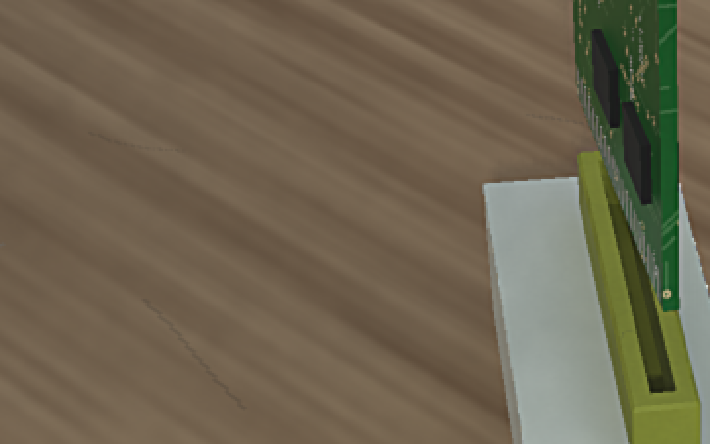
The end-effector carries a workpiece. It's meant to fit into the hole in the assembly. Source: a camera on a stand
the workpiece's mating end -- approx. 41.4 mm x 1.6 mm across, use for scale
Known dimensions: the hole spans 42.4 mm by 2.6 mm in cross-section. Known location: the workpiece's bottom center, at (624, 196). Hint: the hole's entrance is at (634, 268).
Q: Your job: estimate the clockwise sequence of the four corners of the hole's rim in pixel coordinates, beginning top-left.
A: (597, 160), (620, 158), (676, 391), (650, 393)
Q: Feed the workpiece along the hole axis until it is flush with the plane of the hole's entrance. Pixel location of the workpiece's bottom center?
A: (626, 259)
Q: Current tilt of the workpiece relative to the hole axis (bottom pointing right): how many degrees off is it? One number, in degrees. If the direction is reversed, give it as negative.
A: 0
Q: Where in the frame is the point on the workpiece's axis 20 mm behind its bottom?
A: (619, 22)
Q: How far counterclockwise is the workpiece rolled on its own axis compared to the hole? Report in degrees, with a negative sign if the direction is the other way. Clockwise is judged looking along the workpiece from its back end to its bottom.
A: 5
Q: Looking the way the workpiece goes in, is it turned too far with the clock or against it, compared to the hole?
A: Against it
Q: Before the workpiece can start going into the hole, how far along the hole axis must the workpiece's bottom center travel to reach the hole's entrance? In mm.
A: 8.0 mm
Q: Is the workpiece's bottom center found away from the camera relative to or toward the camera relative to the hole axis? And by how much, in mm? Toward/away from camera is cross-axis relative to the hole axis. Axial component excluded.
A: Away, 1.6 mm
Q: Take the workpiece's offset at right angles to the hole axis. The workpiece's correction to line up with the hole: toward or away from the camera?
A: Toward
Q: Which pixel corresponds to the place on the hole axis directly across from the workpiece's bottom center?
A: (632, 204)
